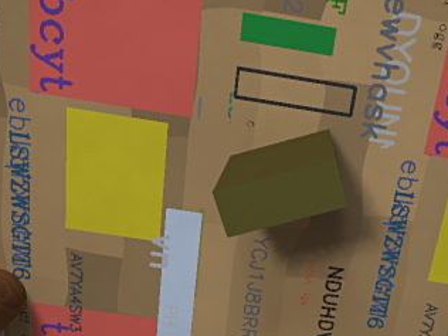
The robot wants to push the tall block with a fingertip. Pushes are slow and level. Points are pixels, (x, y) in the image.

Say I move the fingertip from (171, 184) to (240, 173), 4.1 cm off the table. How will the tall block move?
It slides, and turns clockwise by about 15° (seen from above).
